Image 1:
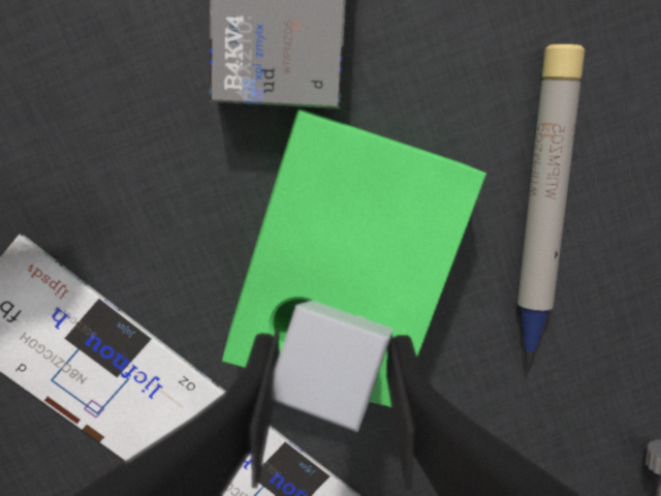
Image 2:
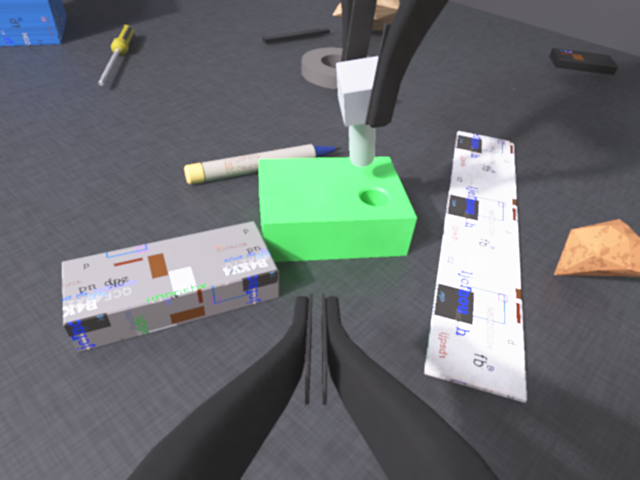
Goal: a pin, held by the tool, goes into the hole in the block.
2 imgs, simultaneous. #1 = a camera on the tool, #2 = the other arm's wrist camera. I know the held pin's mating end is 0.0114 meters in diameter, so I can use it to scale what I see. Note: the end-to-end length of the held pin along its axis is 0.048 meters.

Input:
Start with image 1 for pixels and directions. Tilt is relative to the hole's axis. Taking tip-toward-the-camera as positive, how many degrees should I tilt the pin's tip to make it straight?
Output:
16.8 degrees

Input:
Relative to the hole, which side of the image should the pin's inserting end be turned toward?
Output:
Left

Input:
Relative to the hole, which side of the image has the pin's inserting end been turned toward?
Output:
Right

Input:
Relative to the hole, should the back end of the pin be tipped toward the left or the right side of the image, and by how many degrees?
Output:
Toward the right side, 9.2 degrees

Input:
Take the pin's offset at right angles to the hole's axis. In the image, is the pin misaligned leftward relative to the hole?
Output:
No

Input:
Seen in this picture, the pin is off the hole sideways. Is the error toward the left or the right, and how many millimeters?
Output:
Toward the right, 13 mm

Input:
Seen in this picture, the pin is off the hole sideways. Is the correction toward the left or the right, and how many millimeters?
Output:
Toward the left, 13 mm
